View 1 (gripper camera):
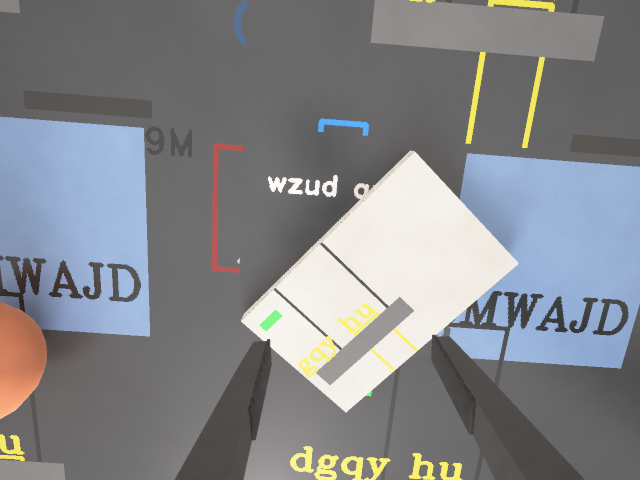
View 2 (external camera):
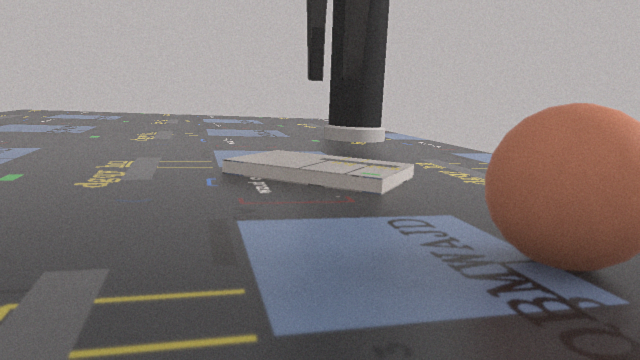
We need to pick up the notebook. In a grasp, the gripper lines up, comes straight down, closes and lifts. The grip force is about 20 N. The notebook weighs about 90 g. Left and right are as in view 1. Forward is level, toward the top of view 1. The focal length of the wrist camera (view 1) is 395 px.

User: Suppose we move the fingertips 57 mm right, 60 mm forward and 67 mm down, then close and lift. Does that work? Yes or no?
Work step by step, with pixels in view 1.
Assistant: Open fingertips: (394, 178) and (513, 174)
Their height above the table: 5 mm
Way in: a finger hits the notebook at (393, 189).
Answer: No

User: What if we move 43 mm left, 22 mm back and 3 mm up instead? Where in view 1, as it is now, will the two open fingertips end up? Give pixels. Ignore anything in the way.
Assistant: (161, 407) and (318, 403)
